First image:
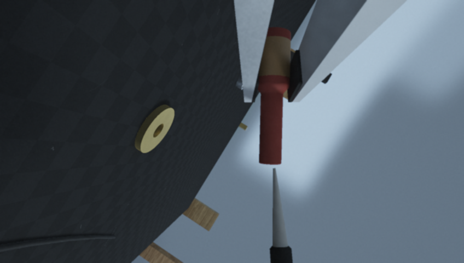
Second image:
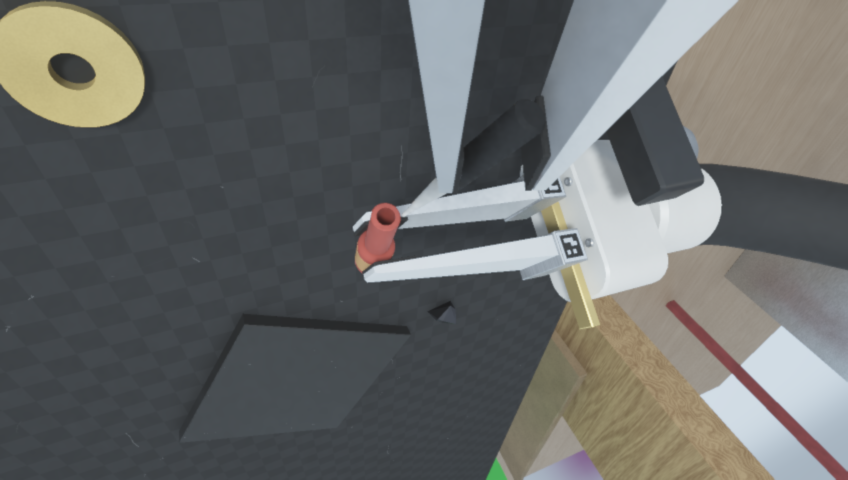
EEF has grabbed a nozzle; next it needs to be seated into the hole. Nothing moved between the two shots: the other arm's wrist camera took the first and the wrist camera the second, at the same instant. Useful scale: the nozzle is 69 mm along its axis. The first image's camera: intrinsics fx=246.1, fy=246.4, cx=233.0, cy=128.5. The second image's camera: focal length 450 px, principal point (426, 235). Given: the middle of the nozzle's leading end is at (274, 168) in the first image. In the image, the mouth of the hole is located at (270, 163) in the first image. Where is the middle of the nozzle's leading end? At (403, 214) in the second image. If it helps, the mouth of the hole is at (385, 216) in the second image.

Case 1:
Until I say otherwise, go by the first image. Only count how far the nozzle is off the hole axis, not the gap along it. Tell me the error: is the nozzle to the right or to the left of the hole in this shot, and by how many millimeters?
To the right, 2.0 millimeters
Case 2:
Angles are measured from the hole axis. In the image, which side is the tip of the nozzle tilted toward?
Left
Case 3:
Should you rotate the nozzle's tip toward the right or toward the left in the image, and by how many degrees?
Toward the right, 6°
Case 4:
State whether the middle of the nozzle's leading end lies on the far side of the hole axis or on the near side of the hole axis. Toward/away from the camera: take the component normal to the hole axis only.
near side
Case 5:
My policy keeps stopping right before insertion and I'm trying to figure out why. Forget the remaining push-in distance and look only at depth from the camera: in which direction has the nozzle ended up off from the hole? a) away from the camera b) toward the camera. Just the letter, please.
b
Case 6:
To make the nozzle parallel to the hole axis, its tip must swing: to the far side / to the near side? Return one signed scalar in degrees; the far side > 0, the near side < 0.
-15
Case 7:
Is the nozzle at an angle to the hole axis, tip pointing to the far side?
yes
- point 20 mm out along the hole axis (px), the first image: (268, 207)
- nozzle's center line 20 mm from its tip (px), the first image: (278, 216)
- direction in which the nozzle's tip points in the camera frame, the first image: [-0.03, -0.95, 0.30]
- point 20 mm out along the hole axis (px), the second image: (393, 194)
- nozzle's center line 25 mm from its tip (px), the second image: (437, 188)
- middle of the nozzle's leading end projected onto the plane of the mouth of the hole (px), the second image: (402, 216)
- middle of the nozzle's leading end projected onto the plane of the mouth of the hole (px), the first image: (274, 165)
